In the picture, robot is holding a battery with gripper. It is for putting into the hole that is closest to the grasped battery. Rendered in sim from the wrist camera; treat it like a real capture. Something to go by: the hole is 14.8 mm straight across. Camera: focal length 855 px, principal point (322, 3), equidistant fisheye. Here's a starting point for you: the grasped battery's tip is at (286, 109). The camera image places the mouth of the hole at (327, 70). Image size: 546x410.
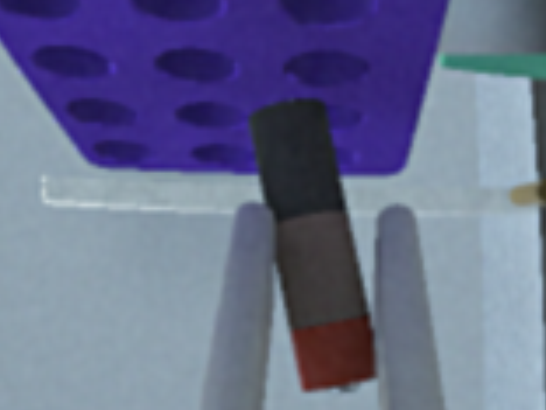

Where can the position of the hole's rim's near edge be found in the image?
(328, 51)
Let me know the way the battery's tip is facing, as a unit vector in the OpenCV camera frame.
[-0.20, -0.91, 0.37]
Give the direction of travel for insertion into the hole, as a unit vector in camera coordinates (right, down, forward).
[0.02, -0.87, 0.50]
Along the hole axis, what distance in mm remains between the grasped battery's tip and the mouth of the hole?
6 mm
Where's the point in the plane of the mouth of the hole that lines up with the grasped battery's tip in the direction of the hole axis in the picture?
(287, 78)
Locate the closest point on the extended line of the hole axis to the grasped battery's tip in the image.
(326, 102)
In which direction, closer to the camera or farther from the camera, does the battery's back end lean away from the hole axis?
farther
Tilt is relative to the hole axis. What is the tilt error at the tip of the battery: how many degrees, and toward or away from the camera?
7° toward the camera
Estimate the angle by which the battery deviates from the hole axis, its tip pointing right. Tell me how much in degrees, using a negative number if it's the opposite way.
-13
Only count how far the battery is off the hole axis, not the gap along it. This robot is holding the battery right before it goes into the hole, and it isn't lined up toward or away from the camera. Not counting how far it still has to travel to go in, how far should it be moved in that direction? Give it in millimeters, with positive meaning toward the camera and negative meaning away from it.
+4 mm
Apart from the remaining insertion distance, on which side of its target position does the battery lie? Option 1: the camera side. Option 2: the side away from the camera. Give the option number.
2
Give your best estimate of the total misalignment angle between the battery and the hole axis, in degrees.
15°
